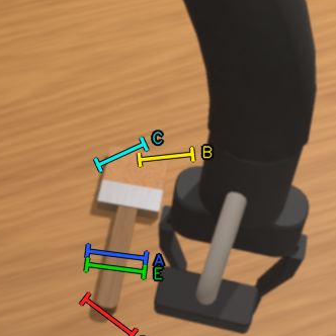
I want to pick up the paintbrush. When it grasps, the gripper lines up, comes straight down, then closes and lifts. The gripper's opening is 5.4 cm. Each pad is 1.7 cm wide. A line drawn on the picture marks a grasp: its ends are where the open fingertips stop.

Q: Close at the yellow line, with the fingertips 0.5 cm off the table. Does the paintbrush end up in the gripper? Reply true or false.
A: false
